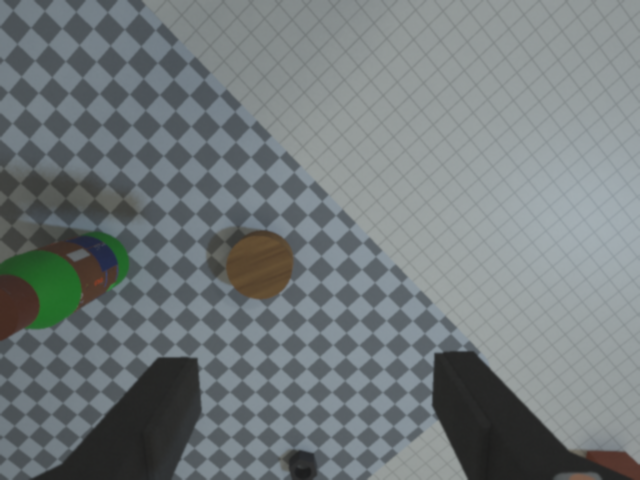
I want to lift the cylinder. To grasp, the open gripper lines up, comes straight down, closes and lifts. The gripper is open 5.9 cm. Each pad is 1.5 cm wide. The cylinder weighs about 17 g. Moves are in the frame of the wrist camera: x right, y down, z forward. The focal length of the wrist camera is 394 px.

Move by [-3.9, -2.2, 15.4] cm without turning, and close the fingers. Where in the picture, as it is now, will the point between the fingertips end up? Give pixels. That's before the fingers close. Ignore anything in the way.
[257, 261]

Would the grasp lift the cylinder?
Yes

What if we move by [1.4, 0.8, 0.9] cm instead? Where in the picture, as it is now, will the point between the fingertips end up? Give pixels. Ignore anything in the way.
[369, 397]

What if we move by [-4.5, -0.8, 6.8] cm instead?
[213, 305]
